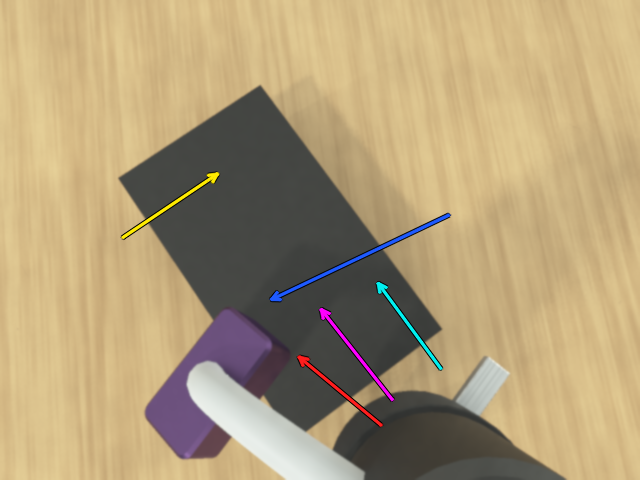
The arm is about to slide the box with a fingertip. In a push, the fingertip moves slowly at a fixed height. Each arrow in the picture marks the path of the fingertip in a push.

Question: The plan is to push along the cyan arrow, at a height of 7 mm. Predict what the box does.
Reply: It slides, and turns counterclockwise by about 15° (seen from above).
